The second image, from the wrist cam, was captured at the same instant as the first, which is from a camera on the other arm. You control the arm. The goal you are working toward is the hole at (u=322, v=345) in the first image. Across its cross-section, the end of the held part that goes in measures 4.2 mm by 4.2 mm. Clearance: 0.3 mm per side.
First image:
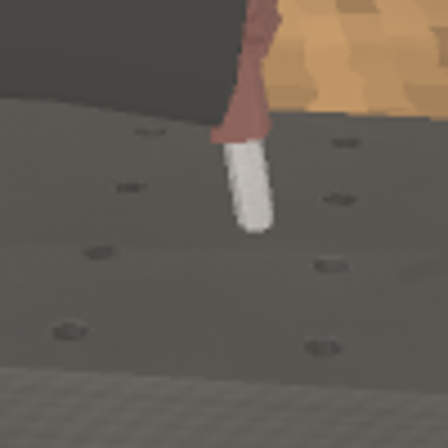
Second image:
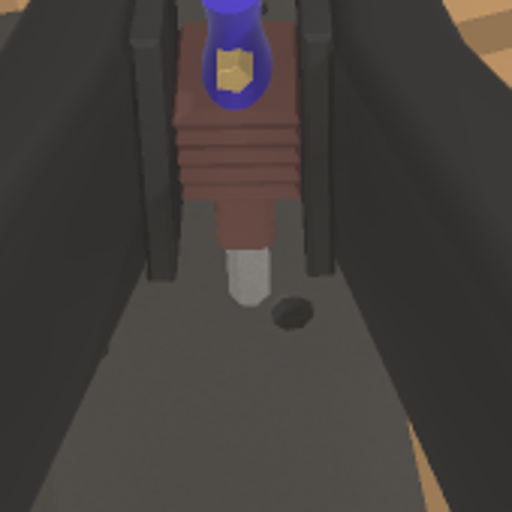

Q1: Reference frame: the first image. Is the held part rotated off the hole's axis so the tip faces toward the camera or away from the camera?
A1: away
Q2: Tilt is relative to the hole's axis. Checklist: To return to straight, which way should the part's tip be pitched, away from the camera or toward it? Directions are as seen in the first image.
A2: The tip should be pitched 5.8° toward the camera.
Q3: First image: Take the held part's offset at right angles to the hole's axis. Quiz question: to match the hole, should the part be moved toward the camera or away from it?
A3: Toward it
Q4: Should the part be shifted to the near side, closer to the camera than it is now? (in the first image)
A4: Yes
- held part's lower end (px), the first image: (257, 224)
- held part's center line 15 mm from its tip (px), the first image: (236, 108)
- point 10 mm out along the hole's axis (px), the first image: (326, 270)
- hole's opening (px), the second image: (292, 311)
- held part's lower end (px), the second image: (250, 290)
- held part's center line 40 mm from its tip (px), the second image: (234, 21)
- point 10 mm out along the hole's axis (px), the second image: (279, 250)
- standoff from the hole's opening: 14 mm
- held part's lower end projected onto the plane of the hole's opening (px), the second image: (269, 377)
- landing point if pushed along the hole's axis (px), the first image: (254, 329)
